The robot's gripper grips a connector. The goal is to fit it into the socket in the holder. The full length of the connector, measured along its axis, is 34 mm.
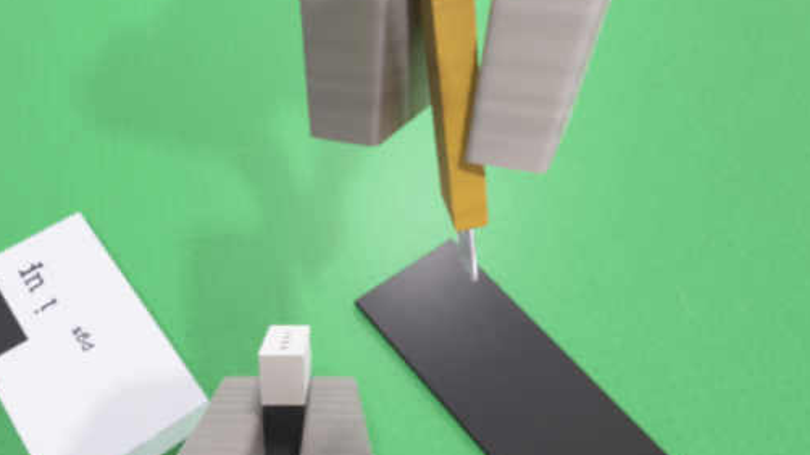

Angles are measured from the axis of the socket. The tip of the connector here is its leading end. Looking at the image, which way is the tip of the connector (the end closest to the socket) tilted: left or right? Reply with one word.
right
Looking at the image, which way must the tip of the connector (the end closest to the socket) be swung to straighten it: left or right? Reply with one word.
left
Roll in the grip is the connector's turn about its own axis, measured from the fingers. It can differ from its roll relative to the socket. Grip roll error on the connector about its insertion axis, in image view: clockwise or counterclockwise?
counterclockwise
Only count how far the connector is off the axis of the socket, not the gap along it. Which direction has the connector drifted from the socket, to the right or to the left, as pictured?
It has drifted to the right.
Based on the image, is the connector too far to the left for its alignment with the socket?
No
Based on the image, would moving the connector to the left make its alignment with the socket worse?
No
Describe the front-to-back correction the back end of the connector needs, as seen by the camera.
Leaning away from the camera
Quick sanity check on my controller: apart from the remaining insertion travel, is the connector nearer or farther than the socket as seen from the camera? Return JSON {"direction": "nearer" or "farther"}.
{"direction": "nearer"}
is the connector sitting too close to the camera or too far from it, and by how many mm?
too close to the camera, 12.2 mm
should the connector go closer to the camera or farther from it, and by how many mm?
farther from the camera, 12.2 mm
